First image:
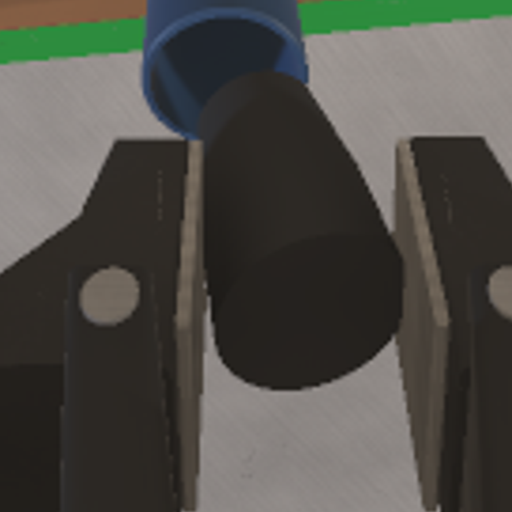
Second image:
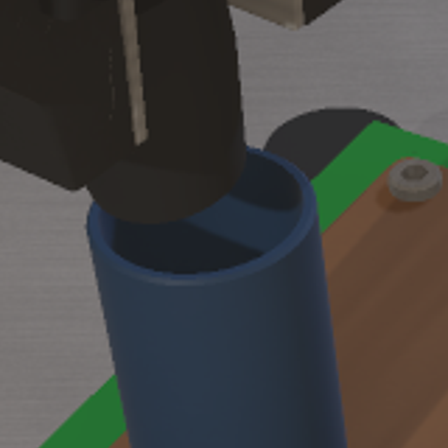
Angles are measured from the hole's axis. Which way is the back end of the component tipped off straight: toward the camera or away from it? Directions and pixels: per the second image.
The back end is tipped toward the camera.
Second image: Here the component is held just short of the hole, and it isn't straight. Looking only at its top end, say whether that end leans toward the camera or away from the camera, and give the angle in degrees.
Toward the camera, 6°
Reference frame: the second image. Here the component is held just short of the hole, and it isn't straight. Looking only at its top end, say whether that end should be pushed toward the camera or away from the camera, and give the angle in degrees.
Away from the camera, 6°
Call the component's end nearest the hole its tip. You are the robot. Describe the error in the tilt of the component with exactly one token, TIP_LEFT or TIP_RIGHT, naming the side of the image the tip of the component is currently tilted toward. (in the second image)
TIP_RIGHT
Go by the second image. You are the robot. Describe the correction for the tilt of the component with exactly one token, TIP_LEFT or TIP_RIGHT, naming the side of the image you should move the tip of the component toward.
TIP_LEFT
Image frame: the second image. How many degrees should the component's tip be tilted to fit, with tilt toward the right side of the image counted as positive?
-7°
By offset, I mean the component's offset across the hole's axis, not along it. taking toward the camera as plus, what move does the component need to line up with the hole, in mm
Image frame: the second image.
-2.7 mm
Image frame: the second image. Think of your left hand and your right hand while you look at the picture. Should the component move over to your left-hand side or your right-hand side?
It should move over to the right-hand side.
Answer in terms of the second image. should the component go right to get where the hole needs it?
yes
